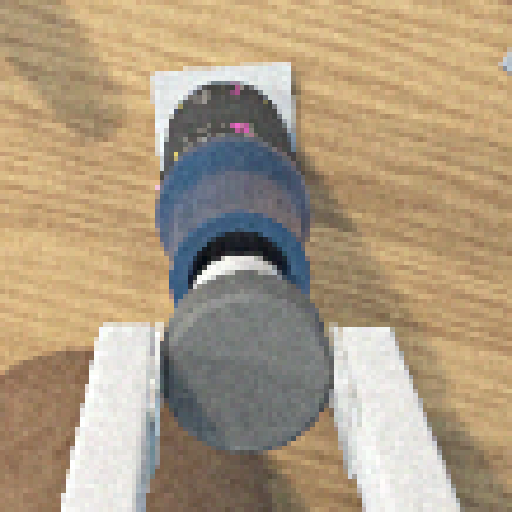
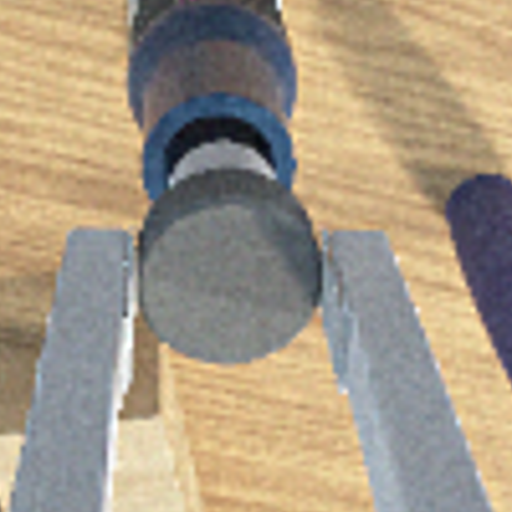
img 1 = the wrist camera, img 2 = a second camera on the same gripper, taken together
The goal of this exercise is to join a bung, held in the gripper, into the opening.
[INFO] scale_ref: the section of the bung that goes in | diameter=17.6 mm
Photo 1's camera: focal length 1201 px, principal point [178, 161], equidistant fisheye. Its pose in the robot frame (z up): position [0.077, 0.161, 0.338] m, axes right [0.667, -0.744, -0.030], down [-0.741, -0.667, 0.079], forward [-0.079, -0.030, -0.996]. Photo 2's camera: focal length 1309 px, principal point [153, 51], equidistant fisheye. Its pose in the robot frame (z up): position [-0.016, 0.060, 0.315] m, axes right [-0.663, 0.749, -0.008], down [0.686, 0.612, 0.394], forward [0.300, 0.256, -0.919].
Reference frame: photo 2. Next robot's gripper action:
It's lined up and straight, so slide it straight in.
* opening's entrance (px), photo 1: [240, 281]
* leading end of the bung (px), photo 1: [240, 302]
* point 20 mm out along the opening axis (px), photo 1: [244, 320]
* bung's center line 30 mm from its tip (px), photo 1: [247, 370]
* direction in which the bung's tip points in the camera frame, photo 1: [0.02, -0.21, 0.98]
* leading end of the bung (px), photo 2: [222, 192]
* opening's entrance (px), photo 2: [218, 168]
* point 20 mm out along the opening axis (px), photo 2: [222, 216]
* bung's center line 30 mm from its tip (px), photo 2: [228, 277]
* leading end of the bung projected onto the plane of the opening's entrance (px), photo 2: [220, 167]
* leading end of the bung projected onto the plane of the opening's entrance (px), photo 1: [238, 282]
